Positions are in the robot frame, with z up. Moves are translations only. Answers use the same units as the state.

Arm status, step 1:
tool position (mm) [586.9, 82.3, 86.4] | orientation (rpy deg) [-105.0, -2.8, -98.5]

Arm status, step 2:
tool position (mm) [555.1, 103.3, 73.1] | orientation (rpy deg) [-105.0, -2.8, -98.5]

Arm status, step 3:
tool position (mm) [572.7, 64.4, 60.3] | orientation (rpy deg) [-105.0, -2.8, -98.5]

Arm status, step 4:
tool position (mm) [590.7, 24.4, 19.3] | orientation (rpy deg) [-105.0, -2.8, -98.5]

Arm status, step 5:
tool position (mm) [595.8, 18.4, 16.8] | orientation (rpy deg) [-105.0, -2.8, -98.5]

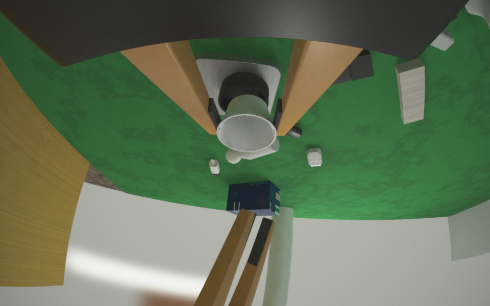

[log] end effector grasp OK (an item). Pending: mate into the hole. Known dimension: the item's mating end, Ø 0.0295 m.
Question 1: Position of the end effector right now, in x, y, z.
[595.8, 18.4, 16.8]
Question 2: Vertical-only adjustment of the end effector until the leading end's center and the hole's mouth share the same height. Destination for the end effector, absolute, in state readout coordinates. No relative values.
[595.8, 18.4, 10.5]
